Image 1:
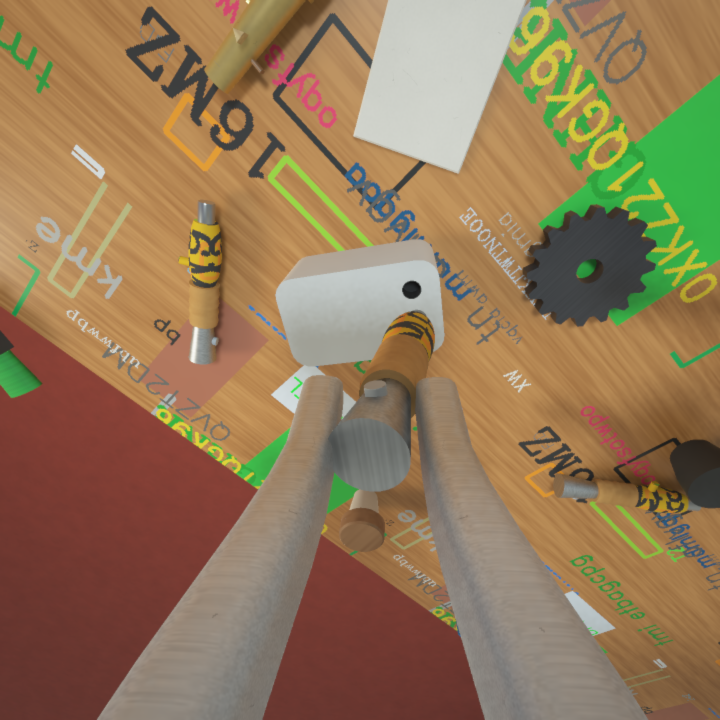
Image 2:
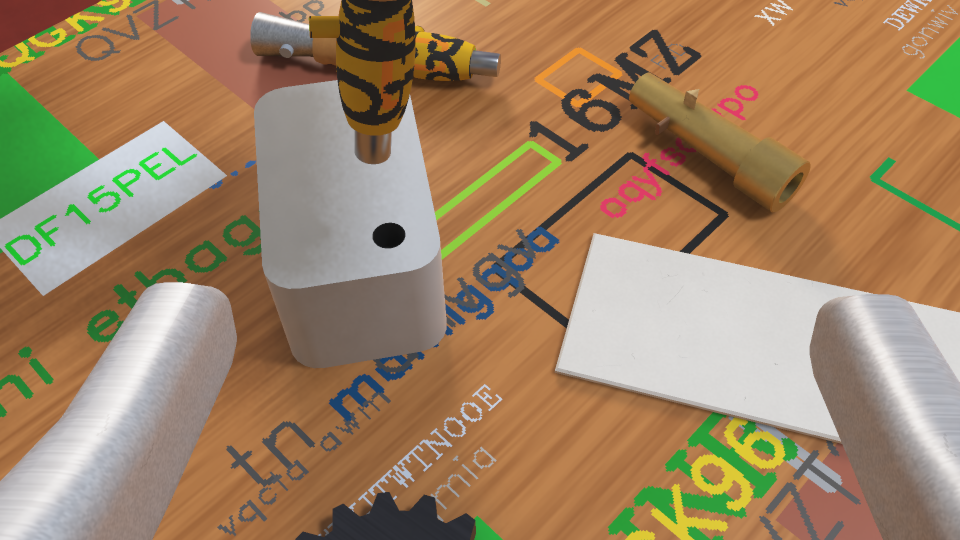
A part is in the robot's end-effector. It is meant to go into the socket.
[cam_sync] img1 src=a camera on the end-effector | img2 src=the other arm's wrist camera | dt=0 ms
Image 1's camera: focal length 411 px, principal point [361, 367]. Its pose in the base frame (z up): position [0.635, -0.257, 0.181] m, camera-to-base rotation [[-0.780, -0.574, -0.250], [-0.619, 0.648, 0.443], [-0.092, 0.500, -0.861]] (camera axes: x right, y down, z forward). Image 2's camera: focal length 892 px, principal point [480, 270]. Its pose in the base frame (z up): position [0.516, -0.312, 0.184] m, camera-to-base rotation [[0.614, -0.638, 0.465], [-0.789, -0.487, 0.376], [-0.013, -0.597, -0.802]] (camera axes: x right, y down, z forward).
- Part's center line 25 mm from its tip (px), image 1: [407, 346]
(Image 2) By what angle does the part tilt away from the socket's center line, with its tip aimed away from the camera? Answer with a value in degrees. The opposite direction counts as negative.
-6
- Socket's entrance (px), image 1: [411, 289]
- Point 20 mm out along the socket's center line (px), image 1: [412, 310]
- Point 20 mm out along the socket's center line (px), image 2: [379, 172]
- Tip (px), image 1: [416, 320]
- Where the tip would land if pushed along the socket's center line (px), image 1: [415, 291]
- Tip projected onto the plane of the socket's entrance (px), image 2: [386, 240]
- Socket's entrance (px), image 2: [388, 235]
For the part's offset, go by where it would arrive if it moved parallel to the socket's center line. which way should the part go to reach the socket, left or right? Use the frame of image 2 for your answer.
right
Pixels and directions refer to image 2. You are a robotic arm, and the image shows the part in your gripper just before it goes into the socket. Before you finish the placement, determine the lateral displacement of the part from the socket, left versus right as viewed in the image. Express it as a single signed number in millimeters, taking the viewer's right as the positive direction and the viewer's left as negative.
-0.7 mm
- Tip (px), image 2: [372, 153]
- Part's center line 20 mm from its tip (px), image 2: [375, 64]
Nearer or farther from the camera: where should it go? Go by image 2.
farther
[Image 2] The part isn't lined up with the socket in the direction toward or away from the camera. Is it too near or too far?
Too near
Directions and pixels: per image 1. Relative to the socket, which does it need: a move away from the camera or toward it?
toward
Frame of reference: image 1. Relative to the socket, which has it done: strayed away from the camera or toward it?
away
